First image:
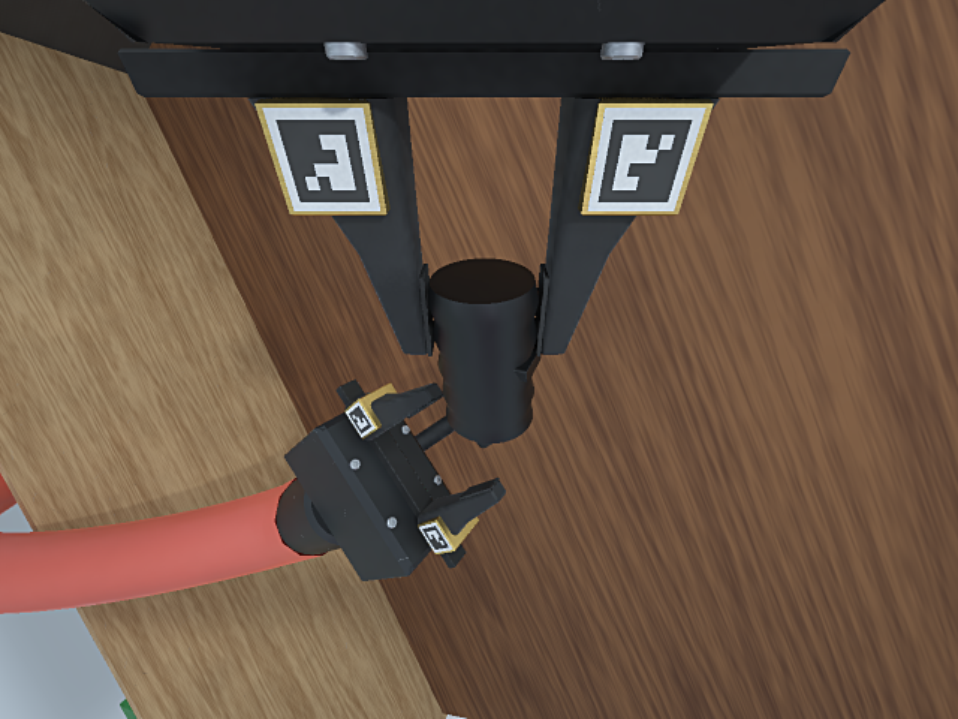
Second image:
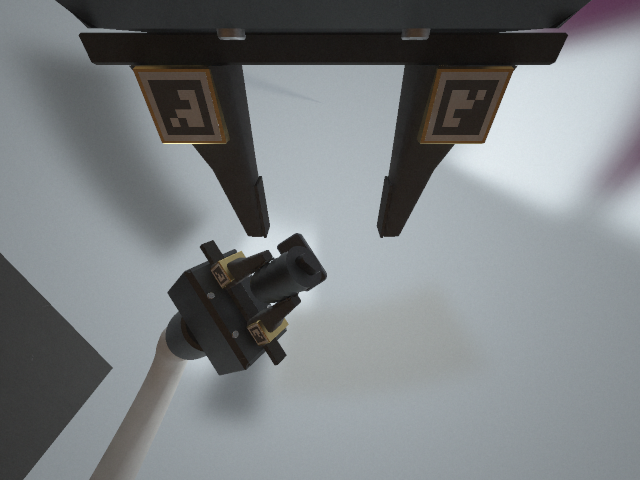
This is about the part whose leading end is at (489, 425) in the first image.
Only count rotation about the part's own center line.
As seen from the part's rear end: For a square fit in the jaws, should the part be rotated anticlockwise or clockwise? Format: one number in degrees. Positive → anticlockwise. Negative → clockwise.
26
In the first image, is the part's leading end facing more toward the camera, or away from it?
away
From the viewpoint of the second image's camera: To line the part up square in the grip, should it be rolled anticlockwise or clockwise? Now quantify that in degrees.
26 deg clockwise
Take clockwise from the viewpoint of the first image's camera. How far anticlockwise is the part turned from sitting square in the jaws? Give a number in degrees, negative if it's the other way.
-26
